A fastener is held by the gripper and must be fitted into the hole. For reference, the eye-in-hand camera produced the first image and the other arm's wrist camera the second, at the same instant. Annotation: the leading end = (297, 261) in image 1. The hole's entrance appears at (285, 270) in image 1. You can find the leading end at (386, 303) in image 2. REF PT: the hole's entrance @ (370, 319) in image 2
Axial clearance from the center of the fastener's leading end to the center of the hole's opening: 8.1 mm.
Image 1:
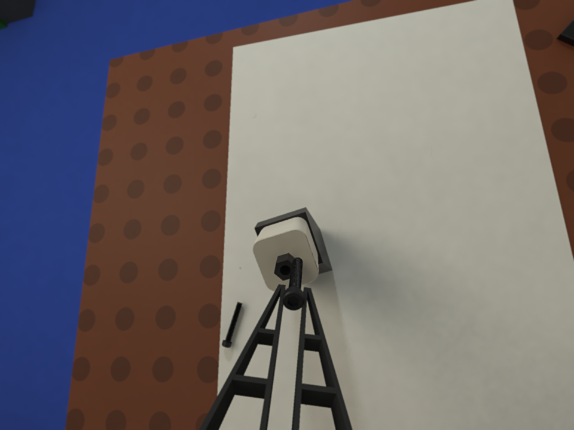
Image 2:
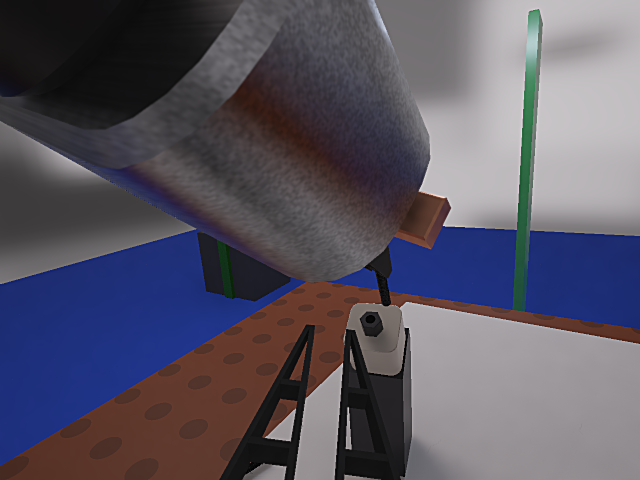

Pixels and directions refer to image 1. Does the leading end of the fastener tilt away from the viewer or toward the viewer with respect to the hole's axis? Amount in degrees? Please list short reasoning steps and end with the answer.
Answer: If it were straight, the fastener would be seen about 23° from end-on
It's seen about 23° from end-on
Its back end leans 23 - 23 = 0°
Final answer: 0°
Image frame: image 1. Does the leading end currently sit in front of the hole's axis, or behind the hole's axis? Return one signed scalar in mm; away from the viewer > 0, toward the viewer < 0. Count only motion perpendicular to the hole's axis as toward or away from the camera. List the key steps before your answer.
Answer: Image 1: leading end at (297, 261), hole at (285, 270)
Image 2: leading end at (386, 303), hole at (370, 319)
Let g be the gap along the axis, d the offset away from image 1's camera, and s the offset to the right in image 1
s ≈ 5.3 mm
In image 1 it looks -4.9 mm out along the axis: 0.42 g + 0.91 d - 0.04 s = -4.9
In image 2 it looks 6.3 mm out along the axis: 0.58 g - 0.54 d - 0.61 s = 6.3
Solving: g = 8.1 mm, d = -8.9 mm
Final answer: -8.9
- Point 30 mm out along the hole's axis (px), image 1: (279, 301)
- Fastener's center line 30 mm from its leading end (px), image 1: (294, 293)
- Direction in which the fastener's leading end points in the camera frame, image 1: [0.08, -0.25, 0.97]
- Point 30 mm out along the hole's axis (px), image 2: (361, 283)
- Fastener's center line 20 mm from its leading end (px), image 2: (381, 278)
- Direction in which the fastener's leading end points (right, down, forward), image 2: [0.23, 0.72, 0.65]
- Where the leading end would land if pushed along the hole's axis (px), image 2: (388, 312)
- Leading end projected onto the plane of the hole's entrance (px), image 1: (298, 255)
